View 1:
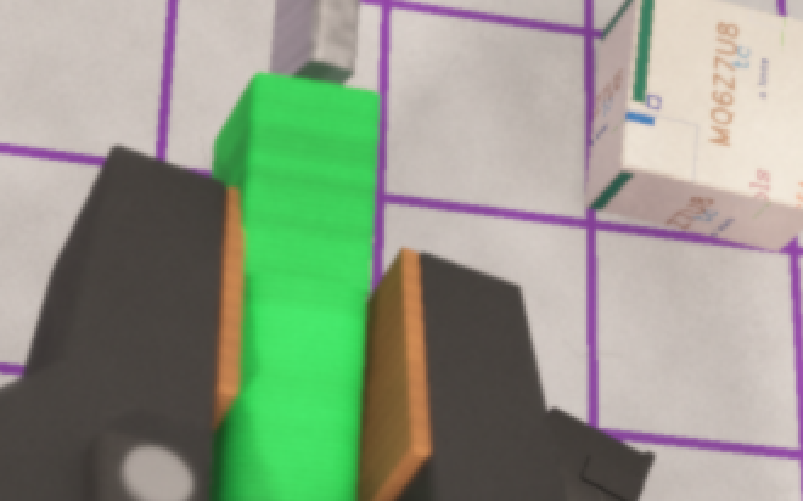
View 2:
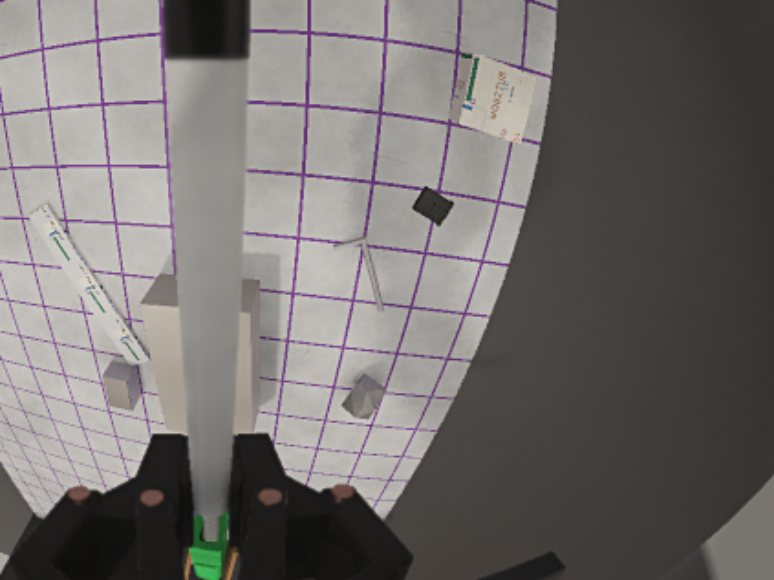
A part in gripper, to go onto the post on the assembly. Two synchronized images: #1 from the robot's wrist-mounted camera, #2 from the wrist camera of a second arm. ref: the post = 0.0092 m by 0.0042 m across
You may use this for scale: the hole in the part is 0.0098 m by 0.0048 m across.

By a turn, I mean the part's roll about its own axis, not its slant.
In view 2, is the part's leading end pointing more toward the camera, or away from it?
Toward
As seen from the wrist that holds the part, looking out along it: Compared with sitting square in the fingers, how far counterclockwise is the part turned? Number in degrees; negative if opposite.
6
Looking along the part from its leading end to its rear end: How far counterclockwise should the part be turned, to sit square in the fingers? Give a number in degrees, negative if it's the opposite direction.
6
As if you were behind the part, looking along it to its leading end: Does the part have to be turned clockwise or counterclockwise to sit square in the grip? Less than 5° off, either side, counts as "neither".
Clockwise
